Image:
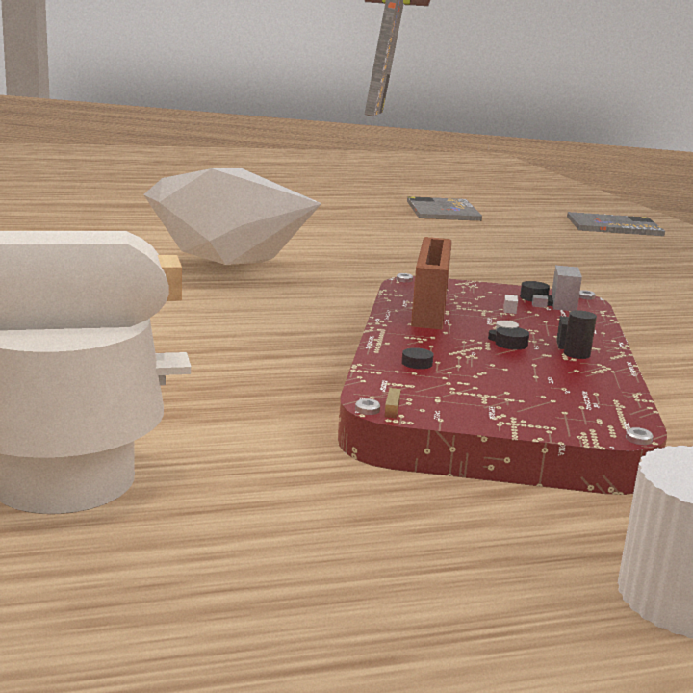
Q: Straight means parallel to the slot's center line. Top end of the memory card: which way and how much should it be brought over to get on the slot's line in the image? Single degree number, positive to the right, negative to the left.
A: -7°

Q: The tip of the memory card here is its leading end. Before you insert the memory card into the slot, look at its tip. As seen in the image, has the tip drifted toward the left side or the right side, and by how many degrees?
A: The left side, 7 degrees

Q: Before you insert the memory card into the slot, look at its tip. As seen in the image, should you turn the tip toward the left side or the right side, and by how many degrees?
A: The right side, 7 degrees

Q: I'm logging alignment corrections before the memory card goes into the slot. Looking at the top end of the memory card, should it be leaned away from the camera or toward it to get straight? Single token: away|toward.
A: toward

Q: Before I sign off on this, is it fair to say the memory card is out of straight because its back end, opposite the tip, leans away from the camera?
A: Yes

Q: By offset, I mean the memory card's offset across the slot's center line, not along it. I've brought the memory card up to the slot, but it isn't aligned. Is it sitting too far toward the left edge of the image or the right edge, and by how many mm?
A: The left edge, 16.3 mm

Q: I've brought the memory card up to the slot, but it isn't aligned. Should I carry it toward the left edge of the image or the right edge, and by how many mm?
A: The right edge, 16.3 mm

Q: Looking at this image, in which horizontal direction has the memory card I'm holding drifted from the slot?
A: To the left.

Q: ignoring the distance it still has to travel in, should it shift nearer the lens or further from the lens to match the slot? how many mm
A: nearer the lens, 3.1 mm
